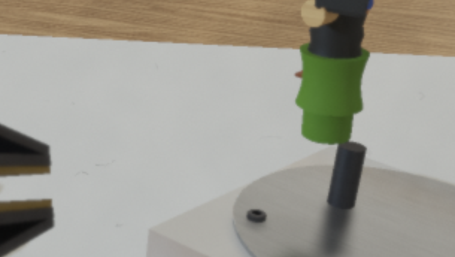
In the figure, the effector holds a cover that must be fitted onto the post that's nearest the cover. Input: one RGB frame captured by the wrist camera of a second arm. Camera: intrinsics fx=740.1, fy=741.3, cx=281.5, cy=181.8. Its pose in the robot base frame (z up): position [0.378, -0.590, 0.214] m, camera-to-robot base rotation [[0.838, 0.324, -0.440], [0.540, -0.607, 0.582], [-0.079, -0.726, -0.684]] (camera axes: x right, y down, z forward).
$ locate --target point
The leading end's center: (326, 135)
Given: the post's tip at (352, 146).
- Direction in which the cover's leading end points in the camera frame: [-0.07, 0.90, 0.43]
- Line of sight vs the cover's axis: 68.3 degrees
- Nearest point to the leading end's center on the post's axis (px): (354, 136)
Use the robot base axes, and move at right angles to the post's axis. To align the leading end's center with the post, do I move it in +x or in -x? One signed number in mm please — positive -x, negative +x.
-7
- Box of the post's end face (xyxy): [337, 140, 366, 151]
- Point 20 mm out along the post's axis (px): (363, 90)
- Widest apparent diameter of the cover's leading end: 50 px
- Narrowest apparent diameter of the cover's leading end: 19 px
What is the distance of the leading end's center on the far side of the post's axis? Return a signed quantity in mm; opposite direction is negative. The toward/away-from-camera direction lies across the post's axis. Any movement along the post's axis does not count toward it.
-5
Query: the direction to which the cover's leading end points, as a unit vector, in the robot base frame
[0.04, -0.33, -0.94]
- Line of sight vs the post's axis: 71.2 degrees
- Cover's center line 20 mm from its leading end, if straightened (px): (336, 78)
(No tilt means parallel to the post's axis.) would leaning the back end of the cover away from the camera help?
yes
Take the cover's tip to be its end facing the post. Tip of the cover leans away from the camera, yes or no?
Yes
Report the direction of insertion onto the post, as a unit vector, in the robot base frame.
[0.00, -0.41, -0.91]
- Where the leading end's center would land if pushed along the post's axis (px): (324, 145)
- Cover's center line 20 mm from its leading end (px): (331, 78)
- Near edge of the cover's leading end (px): (323, 144)
